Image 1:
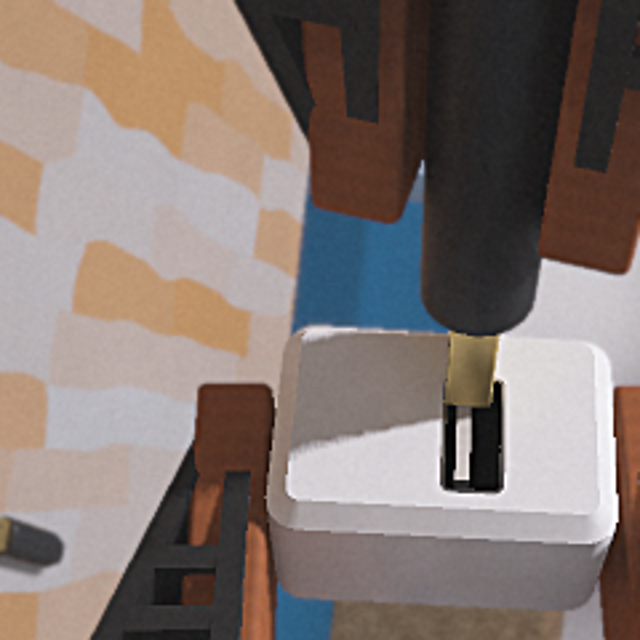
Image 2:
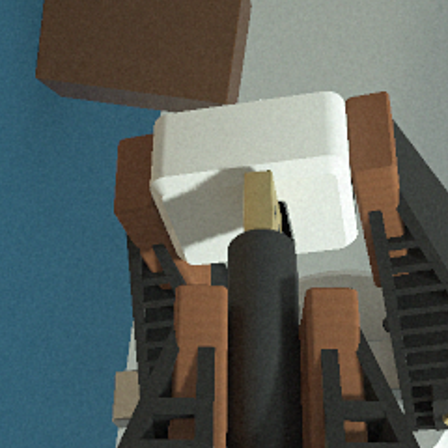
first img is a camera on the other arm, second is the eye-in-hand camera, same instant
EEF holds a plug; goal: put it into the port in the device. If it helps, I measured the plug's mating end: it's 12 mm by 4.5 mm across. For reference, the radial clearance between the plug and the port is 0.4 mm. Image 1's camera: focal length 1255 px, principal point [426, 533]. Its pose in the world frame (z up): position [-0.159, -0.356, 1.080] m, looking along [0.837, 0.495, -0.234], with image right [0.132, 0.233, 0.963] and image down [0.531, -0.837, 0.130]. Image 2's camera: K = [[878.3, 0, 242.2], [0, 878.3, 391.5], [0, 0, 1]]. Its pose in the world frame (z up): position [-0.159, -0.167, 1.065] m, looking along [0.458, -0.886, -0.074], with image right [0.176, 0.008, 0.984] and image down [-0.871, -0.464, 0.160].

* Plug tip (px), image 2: [263, 194]
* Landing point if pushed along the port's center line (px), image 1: [470, 359]

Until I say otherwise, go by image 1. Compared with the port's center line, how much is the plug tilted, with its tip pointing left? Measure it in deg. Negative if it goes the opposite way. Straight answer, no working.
-0.3
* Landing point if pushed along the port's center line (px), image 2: [262, 193]
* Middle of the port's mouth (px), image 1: [473, 433]

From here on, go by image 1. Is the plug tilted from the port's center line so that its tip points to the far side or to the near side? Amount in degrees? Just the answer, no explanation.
Far side, 1.0°

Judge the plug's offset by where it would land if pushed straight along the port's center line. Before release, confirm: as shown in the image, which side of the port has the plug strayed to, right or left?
Left
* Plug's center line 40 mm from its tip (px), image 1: [505, 14]

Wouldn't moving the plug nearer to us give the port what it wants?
Yes

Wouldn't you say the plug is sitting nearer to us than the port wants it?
No
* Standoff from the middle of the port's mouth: 0.3 mm

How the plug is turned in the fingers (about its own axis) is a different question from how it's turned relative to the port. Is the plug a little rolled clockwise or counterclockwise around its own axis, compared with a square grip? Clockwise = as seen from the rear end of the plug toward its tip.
Counterclockwise
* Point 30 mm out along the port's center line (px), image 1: [501, 205]
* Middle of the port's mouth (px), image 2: [274, 226]
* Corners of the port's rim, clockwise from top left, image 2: [252, 204], [283, 201], [294, 247], [265, 250]
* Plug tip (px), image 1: [470, 357]
